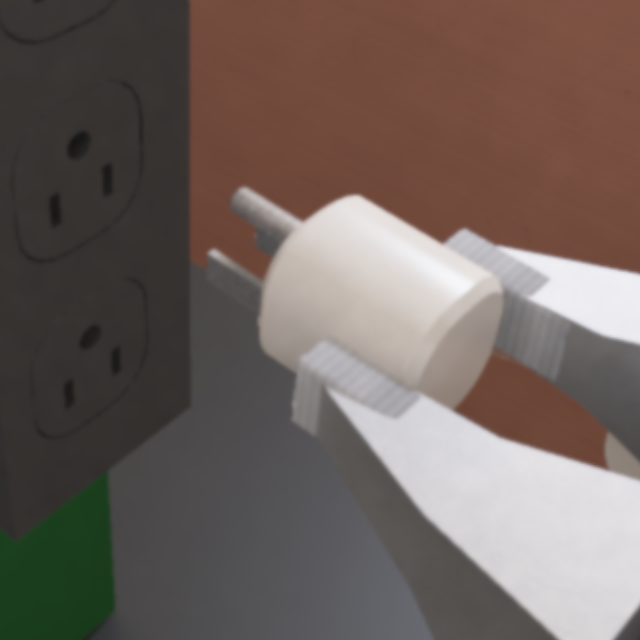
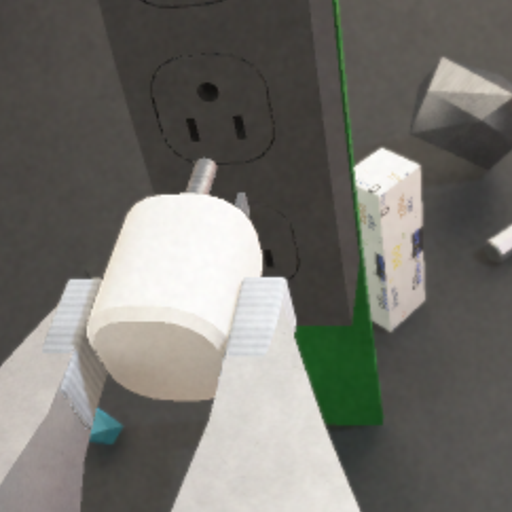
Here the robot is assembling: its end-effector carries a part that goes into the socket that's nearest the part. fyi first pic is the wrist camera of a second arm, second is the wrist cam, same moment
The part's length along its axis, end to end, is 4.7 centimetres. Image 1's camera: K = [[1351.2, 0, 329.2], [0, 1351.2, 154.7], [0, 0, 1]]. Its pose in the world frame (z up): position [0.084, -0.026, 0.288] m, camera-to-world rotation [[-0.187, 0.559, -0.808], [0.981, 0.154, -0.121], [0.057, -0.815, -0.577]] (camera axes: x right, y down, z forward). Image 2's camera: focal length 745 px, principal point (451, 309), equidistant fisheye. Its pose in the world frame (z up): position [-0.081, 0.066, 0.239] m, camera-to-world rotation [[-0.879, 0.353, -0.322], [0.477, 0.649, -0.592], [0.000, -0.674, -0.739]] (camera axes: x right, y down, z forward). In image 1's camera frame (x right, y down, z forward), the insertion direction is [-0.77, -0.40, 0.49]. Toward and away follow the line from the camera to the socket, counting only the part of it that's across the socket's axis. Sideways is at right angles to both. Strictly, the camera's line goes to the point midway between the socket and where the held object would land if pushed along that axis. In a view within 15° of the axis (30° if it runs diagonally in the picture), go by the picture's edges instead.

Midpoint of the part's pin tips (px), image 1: (235, 224)
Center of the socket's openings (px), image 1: (80, 172)
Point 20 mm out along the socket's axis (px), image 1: (159, 219)
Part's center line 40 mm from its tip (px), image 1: (420, 342)
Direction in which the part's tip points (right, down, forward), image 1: [-0.77, -0.45, 0.45]
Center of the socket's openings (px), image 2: (212, 112)
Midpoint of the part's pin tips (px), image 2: (212, 185)
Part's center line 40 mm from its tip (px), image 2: (169, 331)
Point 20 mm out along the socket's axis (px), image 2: (191, 158)
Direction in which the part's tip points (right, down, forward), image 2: [-0.01, -0.78, 0.63]
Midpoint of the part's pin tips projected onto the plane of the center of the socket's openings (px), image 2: (241, 109)
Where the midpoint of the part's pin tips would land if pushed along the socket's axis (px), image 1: (112, 153)
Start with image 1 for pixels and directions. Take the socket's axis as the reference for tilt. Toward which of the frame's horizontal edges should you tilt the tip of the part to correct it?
Toward the bottom edge
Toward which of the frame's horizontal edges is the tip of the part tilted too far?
Toward the top edge
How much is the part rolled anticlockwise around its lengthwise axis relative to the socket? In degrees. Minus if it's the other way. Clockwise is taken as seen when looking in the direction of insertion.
0
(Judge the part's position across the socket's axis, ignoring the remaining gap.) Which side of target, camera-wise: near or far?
Far.
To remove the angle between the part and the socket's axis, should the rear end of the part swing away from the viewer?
No
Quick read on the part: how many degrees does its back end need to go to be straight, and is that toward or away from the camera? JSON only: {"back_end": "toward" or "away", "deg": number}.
{"back_end": "toward", "deg": 3}
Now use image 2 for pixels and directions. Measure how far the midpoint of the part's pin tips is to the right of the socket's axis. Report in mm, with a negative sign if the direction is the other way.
7
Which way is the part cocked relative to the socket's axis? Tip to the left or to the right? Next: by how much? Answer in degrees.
Left, 2°
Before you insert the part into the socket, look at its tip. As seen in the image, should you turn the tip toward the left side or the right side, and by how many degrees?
The right side, 2 degrees
